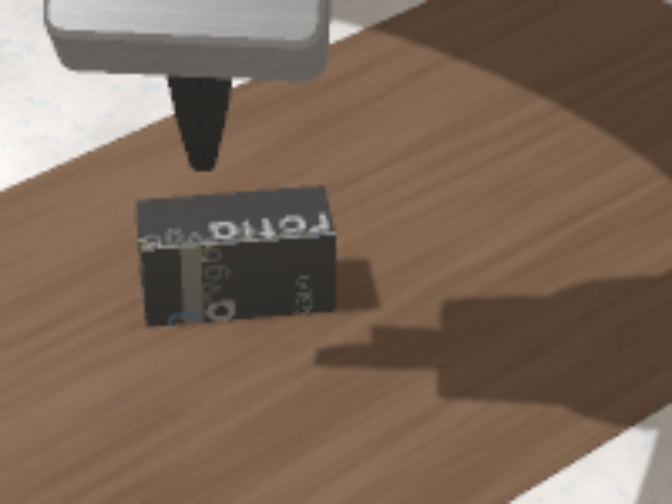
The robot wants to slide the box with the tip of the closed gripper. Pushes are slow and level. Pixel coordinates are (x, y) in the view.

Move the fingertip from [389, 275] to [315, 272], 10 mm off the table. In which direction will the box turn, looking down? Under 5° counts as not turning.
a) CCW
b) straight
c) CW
b
